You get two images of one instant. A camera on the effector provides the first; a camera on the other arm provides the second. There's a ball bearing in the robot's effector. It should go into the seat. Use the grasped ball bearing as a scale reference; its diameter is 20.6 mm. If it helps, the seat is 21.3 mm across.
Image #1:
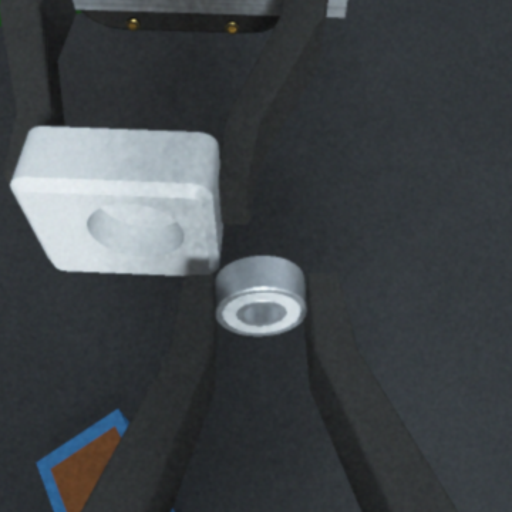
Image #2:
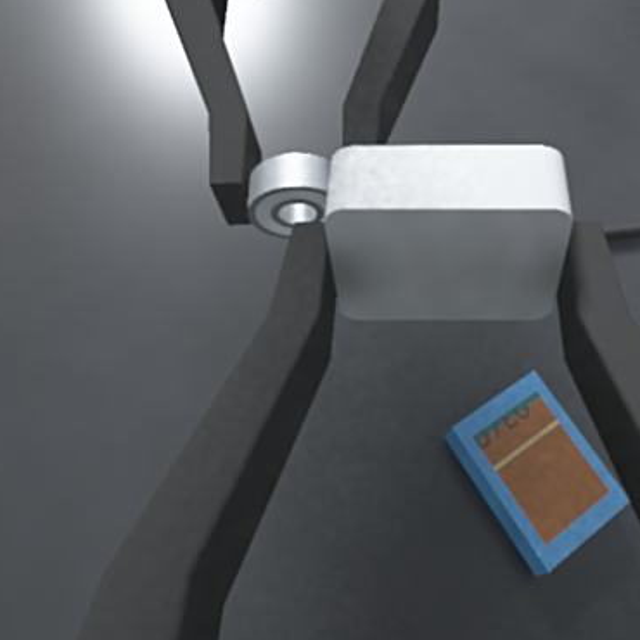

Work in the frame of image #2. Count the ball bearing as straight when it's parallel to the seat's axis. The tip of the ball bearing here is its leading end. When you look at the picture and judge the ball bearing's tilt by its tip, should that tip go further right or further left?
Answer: The tip should go further left.

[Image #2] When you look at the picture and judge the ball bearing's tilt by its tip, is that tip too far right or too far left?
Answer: The tip is too far right.

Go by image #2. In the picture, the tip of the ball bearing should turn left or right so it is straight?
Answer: left

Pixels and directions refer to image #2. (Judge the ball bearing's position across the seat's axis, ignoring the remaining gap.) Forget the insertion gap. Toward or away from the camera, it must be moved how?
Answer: Toward the camera

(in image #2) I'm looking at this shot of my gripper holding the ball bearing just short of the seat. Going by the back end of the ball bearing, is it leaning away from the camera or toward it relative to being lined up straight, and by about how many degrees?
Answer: Toward the camera, 4.2°

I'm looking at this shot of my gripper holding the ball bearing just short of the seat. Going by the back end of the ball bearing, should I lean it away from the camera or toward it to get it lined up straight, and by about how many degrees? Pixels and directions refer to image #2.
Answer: Away from the camera, 4.2°

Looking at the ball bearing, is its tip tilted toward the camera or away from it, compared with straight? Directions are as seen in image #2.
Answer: away

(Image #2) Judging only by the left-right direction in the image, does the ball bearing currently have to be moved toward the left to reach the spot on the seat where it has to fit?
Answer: No

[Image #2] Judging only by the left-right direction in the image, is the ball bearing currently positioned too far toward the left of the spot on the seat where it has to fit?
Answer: Yes
